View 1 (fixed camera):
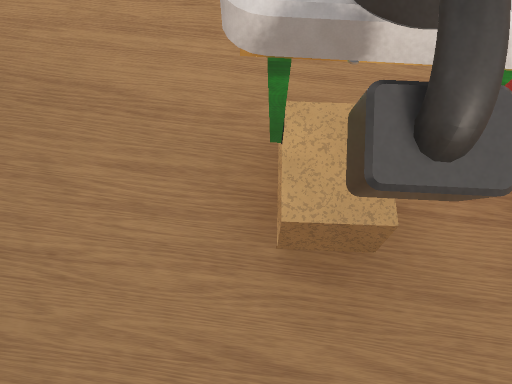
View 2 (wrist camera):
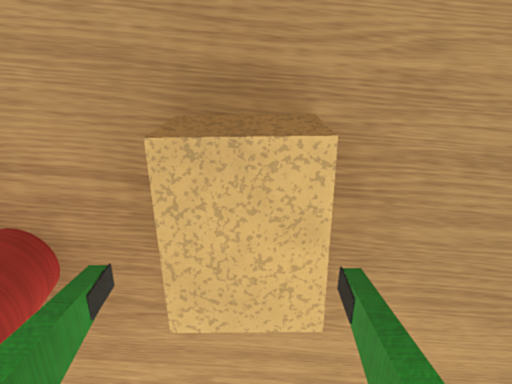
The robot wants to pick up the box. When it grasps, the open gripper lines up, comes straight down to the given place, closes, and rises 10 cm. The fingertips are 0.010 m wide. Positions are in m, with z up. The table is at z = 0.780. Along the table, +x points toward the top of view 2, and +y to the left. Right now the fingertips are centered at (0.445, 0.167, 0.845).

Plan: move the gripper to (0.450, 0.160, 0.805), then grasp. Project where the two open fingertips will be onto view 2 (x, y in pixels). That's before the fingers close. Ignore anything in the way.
(160, 215) and (335, 217)

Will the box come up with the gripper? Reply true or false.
true

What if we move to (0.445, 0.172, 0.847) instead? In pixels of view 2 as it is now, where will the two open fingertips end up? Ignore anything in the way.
(96, 278) and (325, 281)
